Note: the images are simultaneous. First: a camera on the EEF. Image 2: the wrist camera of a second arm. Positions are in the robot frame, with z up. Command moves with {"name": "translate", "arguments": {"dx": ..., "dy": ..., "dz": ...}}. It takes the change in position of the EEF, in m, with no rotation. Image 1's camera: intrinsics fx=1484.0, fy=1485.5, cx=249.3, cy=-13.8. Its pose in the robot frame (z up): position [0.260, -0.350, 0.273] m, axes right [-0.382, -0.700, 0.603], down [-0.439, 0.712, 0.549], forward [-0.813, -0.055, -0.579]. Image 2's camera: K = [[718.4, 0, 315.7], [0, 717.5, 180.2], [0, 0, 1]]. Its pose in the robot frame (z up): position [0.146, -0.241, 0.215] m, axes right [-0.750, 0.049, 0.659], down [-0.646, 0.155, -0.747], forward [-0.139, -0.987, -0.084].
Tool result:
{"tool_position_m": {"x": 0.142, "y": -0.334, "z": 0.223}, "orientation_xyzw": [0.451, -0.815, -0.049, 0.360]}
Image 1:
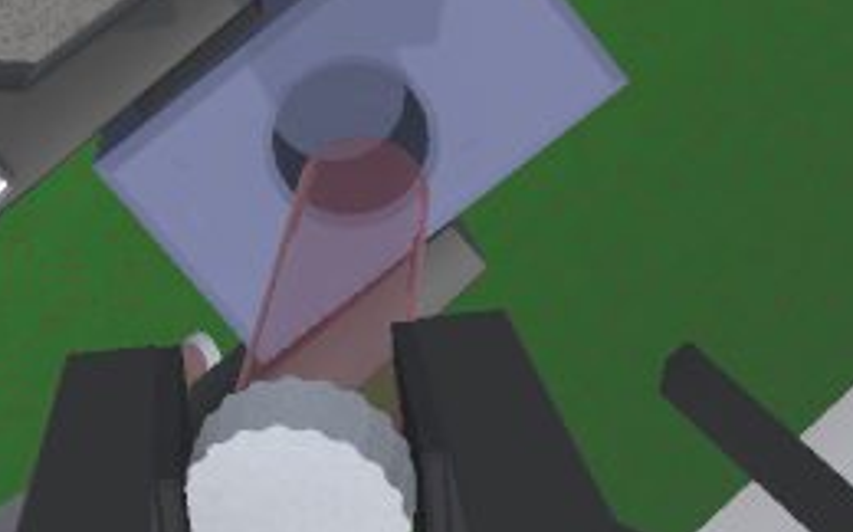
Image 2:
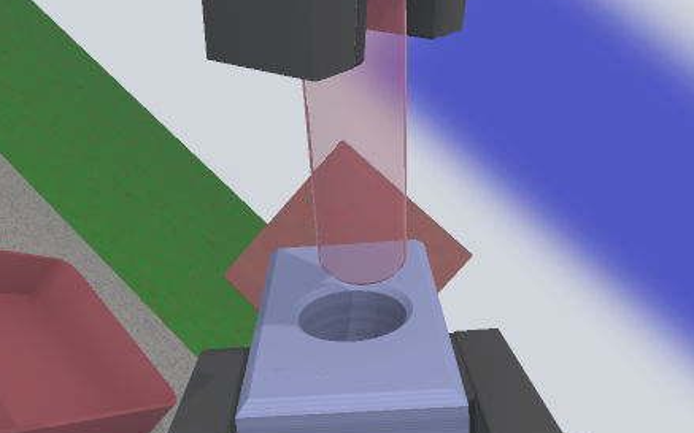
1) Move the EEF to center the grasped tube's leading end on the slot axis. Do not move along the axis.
{"name": "translate", "arguments": {"dx": 0.002, "dy": -0.001, "dz": -0.002}}
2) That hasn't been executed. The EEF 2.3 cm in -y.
{"name": "translate", "arguments": {"dx": 0.000, "dy": -0.023, "dz": 0.000}}
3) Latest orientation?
[0.451, -0.815, -0.049, 0.360]
